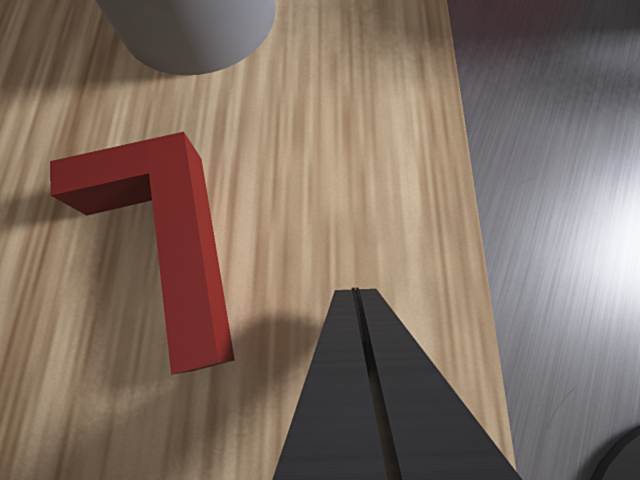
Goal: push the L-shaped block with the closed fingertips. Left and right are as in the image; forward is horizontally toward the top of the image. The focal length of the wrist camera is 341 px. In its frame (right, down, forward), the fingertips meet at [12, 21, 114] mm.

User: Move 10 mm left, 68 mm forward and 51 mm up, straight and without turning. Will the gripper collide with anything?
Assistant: No

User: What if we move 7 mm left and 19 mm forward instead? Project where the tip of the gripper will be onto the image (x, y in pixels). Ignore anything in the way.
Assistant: [334, 248]

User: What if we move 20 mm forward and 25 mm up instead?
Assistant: [359, 219]

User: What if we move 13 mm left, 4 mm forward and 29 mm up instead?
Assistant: [313, 271]

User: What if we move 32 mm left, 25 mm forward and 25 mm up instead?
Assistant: [248, 205]
